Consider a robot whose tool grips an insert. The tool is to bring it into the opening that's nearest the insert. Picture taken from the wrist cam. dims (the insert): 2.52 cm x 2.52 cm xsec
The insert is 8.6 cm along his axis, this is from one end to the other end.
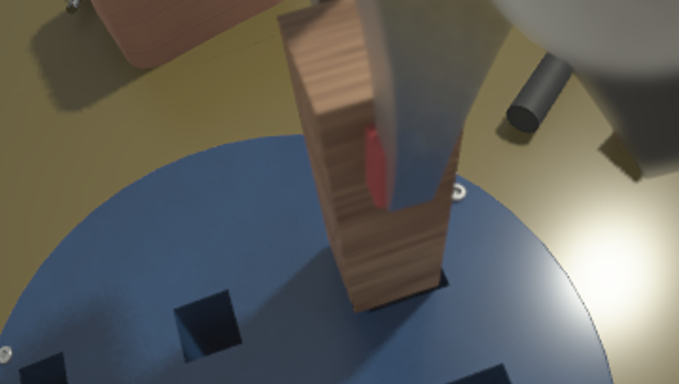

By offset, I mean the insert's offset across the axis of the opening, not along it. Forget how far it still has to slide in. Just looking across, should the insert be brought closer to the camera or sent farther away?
farther away
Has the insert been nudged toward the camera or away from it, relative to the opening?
Toward it
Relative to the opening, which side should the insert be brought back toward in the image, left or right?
Right
